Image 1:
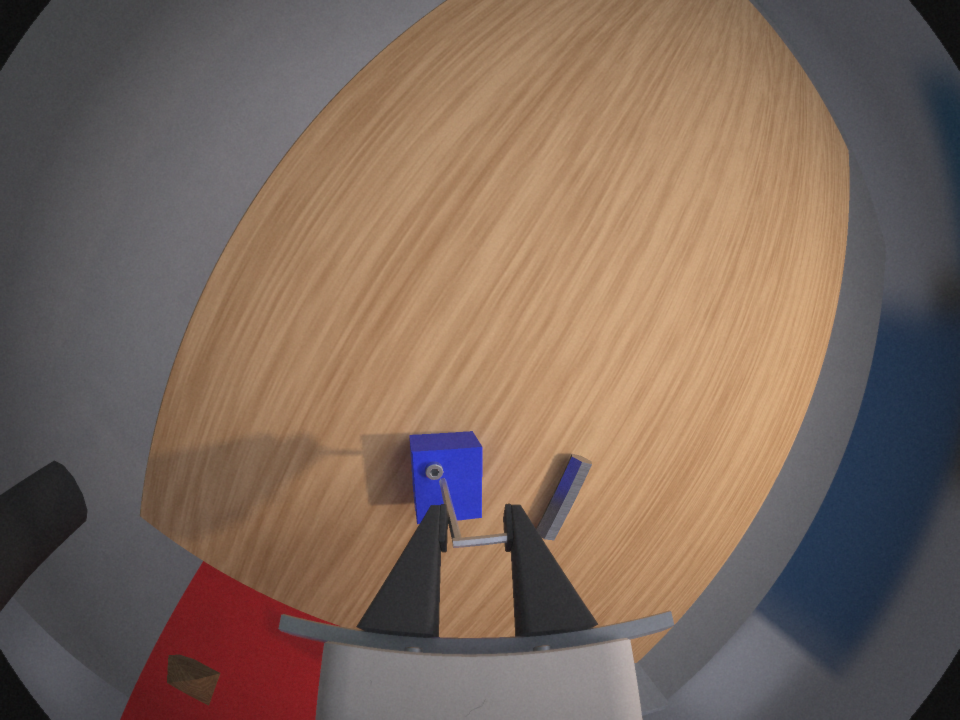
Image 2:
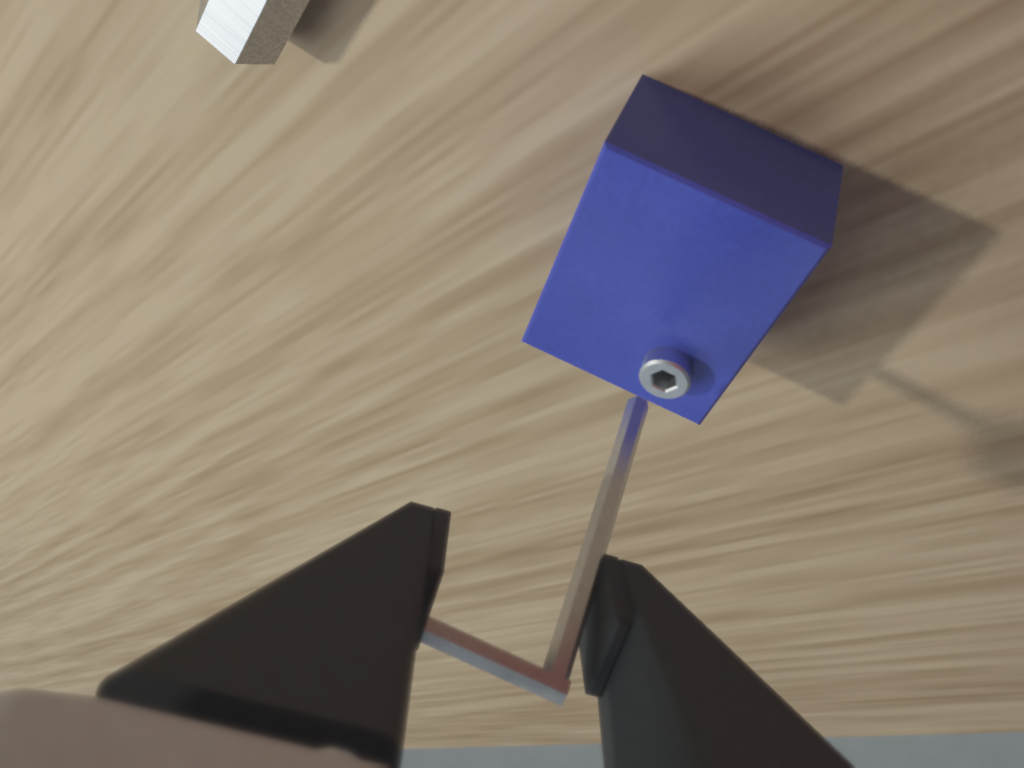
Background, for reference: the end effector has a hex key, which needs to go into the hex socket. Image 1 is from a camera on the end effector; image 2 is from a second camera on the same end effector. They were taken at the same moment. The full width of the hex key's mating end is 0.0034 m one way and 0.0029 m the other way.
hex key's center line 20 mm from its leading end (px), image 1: [448, 503]
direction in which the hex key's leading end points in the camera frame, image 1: [-0.20, -0.12, 0.97]
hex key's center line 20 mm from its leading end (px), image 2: [607, 505]
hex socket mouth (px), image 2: [663, 381]
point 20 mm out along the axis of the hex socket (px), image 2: [634, 473]
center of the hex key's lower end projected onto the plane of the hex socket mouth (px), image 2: [649, 371]
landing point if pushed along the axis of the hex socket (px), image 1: [440, 473]
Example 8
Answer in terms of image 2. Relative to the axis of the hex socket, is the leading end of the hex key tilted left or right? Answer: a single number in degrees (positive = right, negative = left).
-1.5
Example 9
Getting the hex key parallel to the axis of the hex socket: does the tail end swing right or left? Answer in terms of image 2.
left
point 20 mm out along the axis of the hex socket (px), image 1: [440, 494]
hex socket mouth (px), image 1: [434, 472]
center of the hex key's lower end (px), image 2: [638, 402]
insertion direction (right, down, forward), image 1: [-0.23, -0.15, 0.96]
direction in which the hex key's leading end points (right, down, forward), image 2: [0.31, -0.69, 0.65]
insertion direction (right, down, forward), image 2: [0.33, -0.66, 0.68]
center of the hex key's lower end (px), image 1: [442, 480]
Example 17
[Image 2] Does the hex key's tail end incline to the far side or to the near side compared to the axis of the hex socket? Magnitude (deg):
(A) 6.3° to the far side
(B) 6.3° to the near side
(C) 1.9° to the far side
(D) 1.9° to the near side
C
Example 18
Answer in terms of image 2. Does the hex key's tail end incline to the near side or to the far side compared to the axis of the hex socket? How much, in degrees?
far side, 1.9°
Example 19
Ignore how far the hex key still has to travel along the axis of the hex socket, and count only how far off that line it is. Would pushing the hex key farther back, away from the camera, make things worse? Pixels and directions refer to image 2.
No
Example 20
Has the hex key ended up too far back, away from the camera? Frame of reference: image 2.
No
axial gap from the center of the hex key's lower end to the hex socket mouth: 7 mm
